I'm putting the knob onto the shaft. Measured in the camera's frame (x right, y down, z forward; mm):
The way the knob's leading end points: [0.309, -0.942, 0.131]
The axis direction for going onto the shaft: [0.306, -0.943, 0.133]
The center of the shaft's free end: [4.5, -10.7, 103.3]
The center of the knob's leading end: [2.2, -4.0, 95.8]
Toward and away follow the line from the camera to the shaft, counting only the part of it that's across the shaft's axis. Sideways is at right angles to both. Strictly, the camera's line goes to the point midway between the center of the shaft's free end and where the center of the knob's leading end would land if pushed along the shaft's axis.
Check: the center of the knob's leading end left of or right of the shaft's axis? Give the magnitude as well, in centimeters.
0.00 cm

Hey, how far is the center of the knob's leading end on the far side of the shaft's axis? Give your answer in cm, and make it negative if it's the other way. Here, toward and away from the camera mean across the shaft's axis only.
-0.64

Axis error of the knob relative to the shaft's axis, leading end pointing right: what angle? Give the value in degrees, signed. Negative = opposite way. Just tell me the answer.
0.2
